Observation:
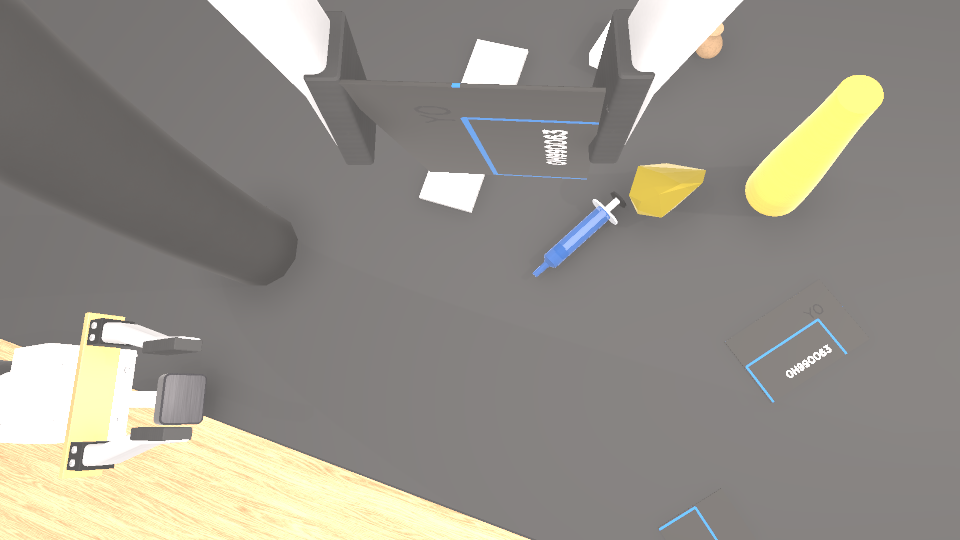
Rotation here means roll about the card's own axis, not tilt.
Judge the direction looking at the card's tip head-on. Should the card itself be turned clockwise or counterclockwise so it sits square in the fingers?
Clockwise
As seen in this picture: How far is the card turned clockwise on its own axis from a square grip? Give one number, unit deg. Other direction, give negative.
+5
